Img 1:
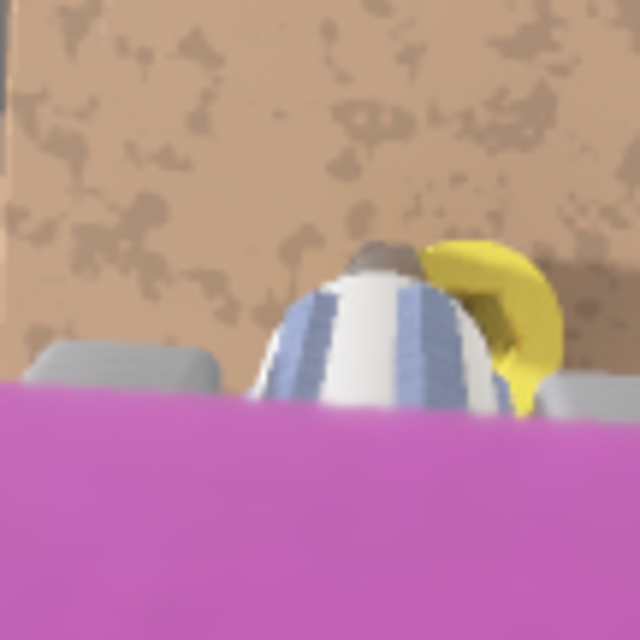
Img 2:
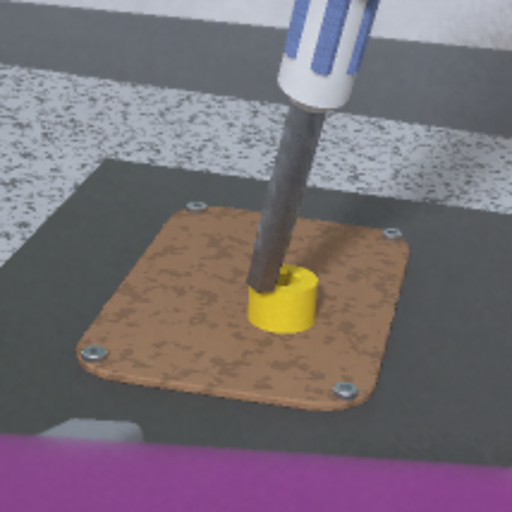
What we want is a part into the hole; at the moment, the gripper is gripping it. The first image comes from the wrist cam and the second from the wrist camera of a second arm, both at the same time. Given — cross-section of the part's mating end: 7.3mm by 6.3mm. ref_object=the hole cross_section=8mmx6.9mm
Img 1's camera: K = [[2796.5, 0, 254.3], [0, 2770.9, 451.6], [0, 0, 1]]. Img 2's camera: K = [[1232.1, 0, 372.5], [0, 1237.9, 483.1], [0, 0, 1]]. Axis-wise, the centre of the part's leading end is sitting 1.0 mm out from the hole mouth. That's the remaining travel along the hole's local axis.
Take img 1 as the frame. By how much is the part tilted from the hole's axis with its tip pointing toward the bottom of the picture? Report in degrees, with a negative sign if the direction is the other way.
-11.3

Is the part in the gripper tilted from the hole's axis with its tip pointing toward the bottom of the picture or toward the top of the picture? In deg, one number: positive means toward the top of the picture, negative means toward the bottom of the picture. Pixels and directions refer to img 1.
+11.3

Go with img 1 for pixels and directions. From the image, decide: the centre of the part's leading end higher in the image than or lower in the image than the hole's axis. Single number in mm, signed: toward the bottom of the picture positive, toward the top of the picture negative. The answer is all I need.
-4.1

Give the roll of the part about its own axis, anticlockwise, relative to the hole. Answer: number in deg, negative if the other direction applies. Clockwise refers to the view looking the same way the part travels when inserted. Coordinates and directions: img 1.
0.0
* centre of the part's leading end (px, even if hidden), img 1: [384, 282]
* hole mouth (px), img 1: [469, 336]
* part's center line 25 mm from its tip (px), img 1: [381, 330]
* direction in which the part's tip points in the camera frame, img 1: [0.05, -0.19, 0.98]
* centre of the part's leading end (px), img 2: [261, 284]
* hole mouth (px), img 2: [283, 278]
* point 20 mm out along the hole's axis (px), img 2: [289, 190]
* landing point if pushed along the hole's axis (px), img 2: [260, 288]
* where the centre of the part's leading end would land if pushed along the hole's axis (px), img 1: [382, 283]

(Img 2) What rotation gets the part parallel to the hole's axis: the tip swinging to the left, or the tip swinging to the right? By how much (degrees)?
right, 9.7 degrees

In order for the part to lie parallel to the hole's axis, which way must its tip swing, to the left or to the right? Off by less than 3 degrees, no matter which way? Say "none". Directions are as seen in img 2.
right
